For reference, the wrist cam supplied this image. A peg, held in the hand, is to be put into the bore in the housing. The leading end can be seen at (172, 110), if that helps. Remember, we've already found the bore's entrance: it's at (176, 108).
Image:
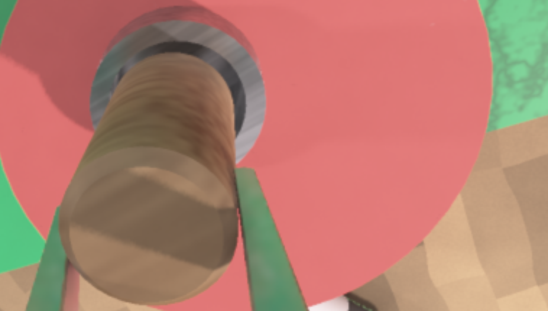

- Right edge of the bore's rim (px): (245, 114)
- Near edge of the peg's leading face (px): (177, 60)
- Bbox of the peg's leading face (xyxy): [122, 60, 223, 157]
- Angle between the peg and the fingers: 24 degrees
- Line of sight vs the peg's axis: 19 degrees
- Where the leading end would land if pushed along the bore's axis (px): (172, 105)
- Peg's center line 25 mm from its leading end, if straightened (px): (166, 167)
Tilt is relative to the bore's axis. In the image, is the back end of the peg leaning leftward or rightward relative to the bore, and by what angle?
Leftward, 2°
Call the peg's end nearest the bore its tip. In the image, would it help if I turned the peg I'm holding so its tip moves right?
No
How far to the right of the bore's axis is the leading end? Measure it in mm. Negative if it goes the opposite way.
-0.8
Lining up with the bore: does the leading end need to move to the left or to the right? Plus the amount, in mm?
0.8 mm right
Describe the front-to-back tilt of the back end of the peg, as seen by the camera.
Leaning toward the camera
